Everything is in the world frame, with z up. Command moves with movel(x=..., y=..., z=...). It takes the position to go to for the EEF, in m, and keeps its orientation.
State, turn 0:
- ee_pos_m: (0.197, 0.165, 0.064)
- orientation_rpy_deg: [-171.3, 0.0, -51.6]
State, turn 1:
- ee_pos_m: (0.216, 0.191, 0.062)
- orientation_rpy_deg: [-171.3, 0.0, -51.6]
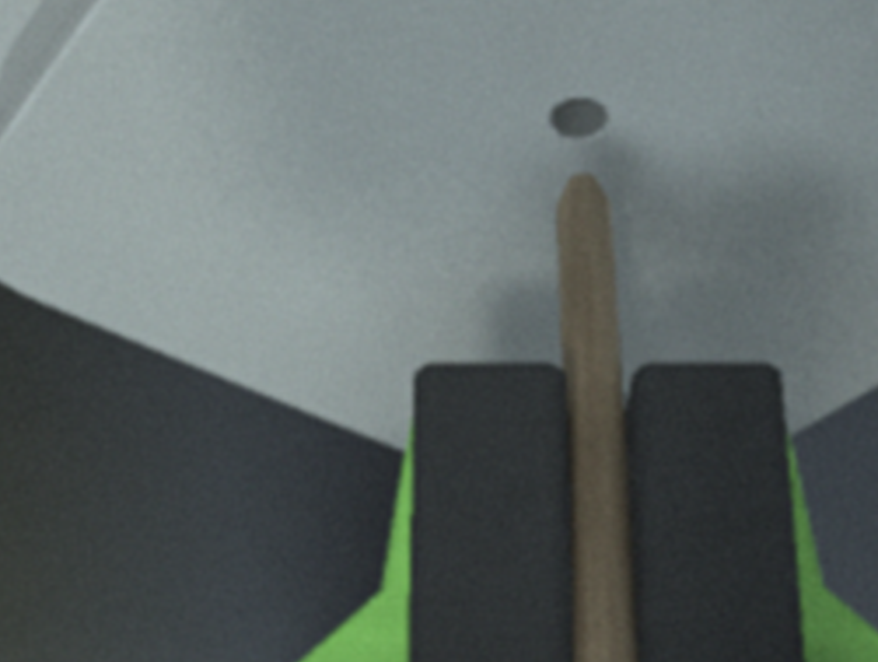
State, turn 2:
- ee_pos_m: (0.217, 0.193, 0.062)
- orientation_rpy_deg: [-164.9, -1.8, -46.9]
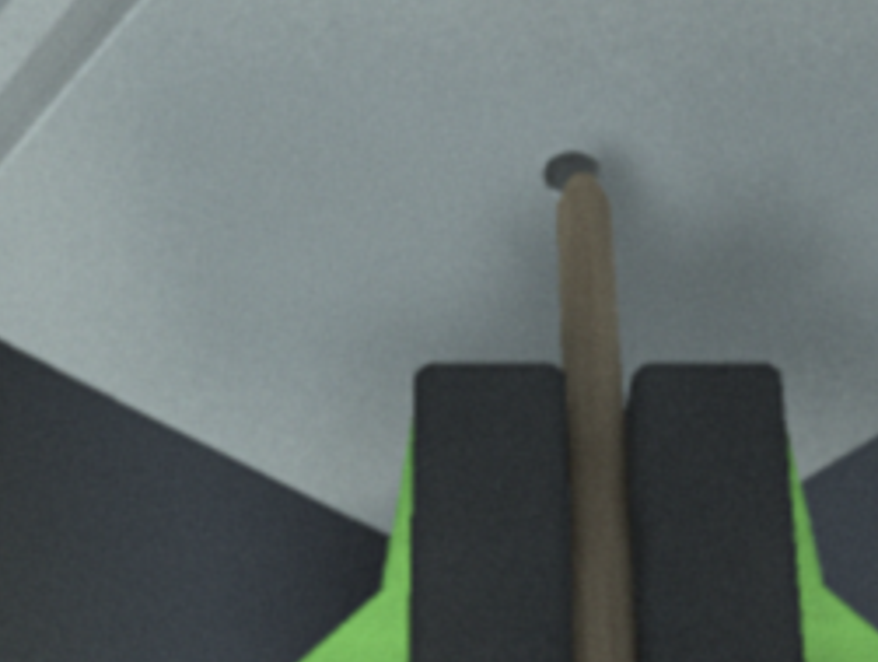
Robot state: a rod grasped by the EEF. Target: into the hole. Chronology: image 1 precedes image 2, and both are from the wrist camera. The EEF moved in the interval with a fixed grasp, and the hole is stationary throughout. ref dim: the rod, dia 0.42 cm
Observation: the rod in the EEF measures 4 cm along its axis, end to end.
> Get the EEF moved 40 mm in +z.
movel(x=0.217, y=0.193, z=0.102)
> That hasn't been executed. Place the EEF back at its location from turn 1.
movel(x=0.216, y=0.191, z=0.062)
